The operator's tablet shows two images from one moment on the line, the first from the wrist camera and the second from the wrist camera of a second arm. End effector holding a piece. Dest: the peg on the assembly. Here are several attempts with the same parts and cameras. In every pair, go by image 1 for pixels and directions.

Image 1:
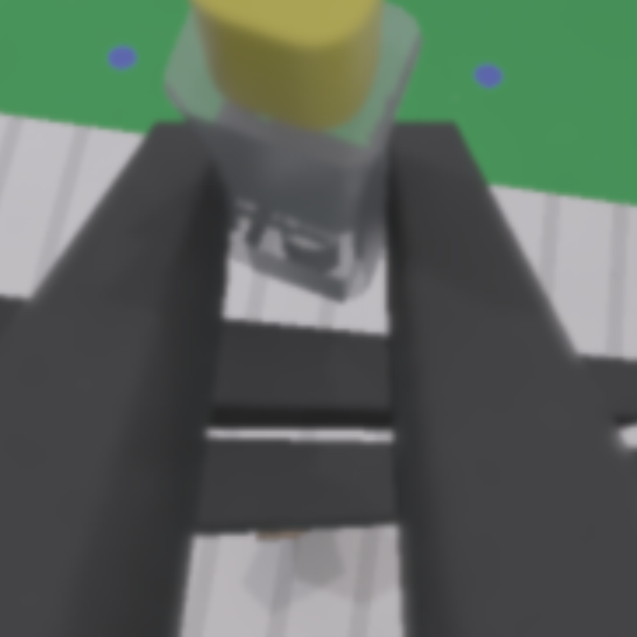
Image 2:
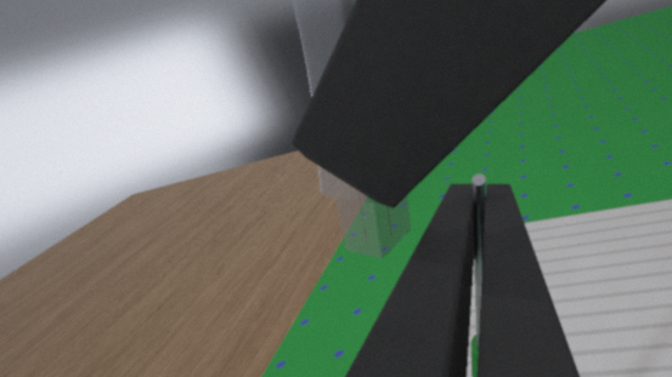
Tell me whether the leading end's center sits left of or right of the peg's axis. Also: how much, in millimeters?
Left, 22.6 mm
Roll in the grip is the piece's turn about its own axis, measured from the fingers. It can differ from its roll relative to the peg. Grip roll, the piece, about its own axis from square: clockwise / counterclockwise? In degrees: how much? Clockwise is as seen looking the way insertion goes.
Clockwise, 20.1°
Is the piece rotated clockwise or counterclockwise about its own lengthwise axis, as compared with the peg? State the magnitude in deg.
Clockwise, 20.1°
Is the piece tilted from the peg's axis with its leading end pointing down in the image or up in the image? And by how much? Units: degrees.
0.0°

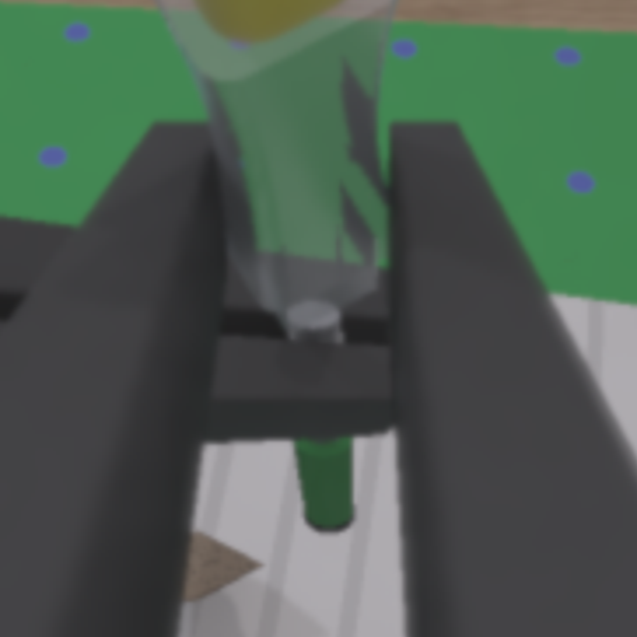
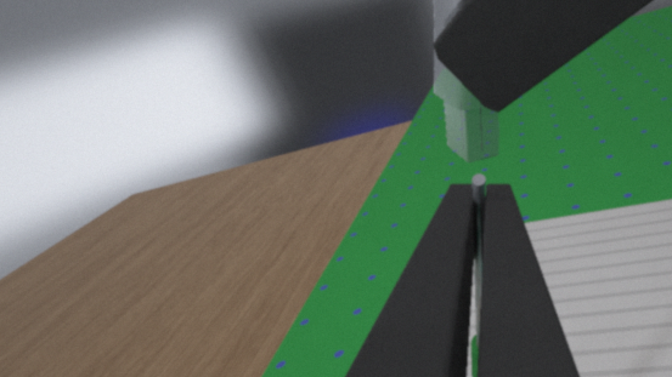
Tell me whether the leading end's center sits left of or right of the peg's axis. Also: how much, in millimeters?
Right, 0.5 mm
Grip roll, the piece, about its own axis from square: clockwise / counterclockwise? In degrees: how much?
Counterclockwise, 29.7°
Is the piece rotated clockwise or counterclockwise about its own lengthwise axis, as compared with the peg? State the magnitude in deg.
Counterclockwise, 29.7°
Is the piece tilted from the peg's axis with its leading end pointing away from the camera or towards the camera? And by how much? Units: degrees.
Towards, 1.2°

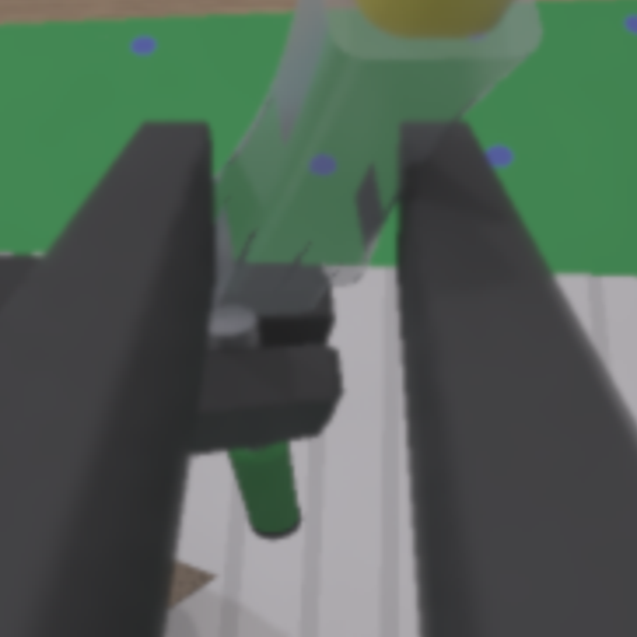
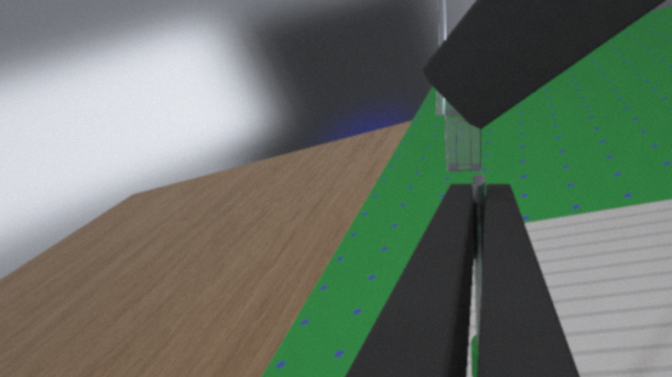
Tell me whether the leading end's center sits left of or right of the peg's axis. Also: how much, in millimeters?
Right, 3.3 mm
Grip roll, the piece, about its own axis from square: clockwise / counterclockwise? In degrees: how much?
Counterclockwise, 10.0°
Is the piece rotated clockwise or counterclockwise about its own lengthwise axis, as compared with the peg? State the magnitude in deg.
Counterclockwise, 3.4°

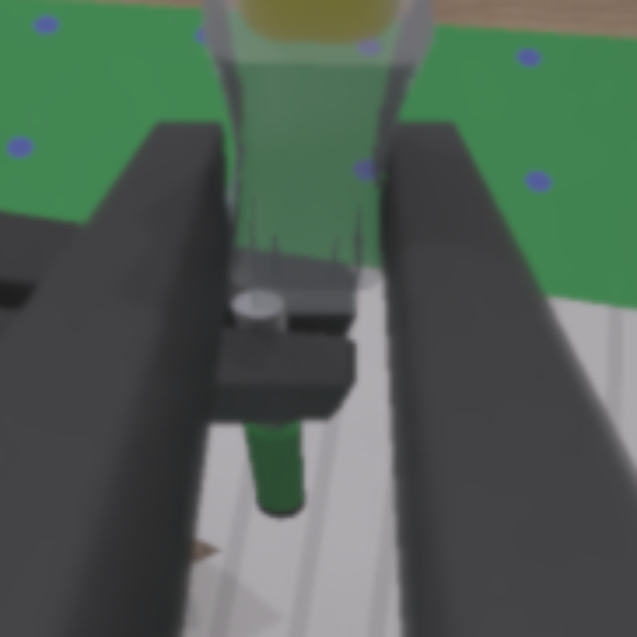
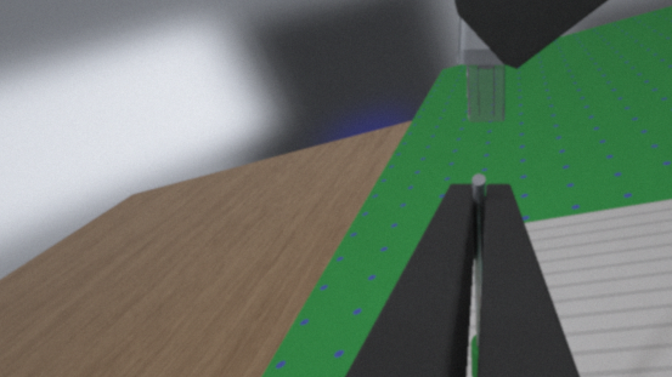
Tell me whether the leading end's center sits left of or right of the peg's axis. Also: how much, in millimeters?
Right, 4.5 mm
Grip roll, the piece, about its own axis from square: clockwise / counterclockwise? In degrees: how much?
0.0°
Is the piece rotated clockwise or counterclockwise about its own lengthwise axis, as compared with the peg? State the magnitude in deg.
Counterclockwise, 0.4°
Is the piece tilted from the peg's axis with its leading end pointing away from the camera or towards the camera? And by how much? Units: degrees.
0.0°

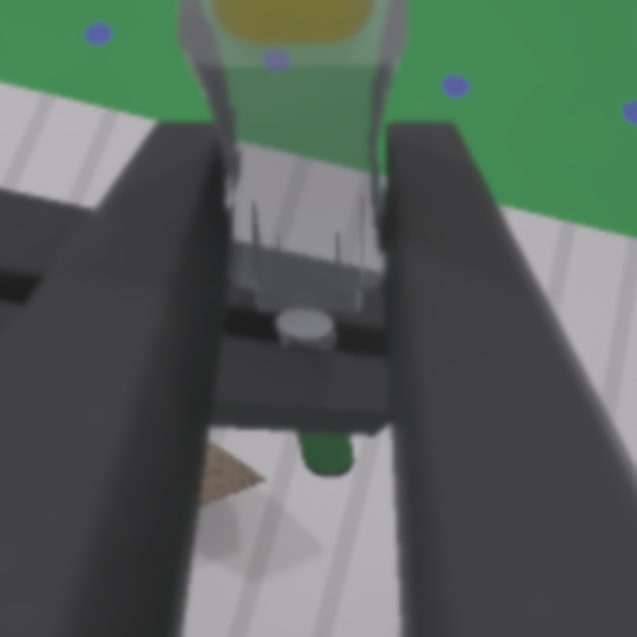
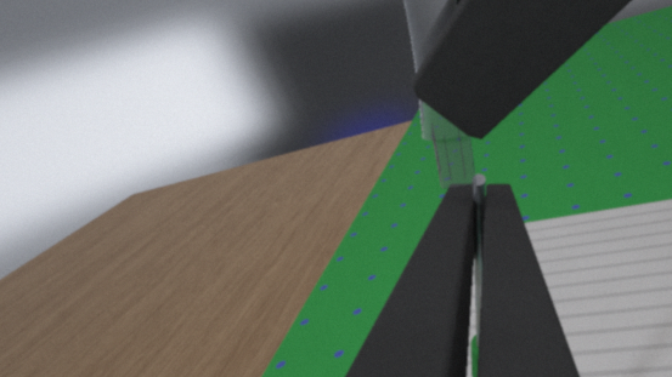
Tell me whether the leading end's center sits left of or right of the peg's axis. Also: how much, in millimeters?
Right, 0.5 mm
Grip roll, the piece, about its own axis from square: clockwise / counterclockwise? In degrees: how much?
0.0°
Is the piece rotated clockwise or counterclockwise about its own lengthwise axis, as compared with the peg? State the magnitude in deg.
Counterclockwise, 6.2°
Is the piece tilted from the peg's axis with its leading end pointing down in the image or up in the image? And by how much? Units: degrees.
Down, 5.7°

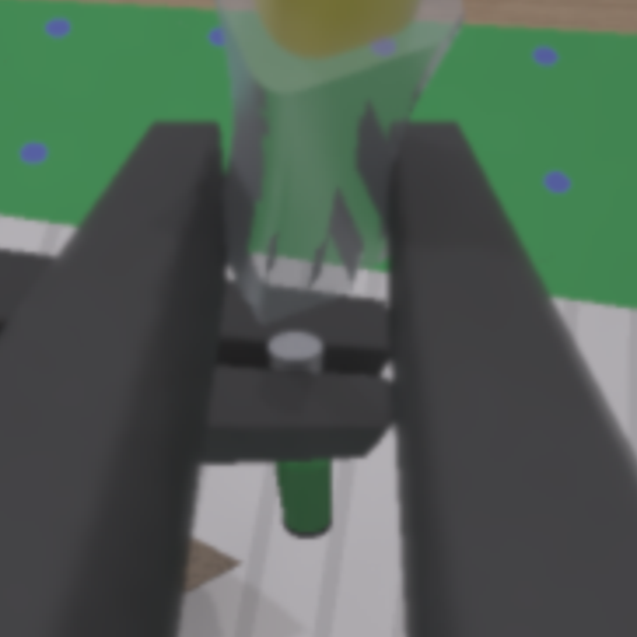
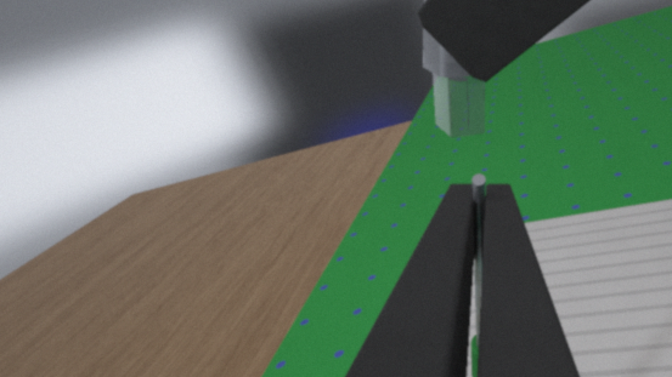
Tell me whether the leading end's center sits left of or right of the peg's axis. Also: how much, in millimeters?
Right, 0.3 mm
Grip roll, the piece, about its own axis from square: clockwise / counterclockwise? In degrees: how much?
Counterclockwise, 23.1°
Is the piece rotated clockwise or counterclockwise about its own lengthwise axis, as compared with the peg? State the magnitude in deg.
Counterclockwise, 23.1°
